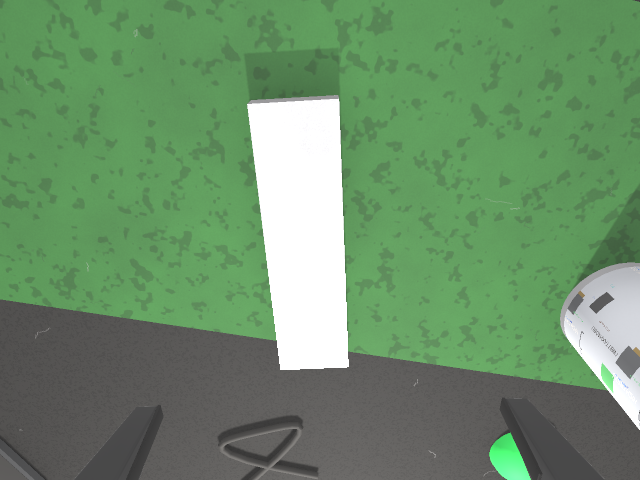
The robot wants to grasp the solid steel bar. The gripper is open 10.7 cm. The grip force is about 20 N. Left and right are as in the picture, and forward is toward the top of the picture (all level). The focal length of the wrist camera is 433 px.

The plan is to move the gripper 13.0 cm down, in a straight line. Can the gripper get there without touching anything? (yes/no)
no
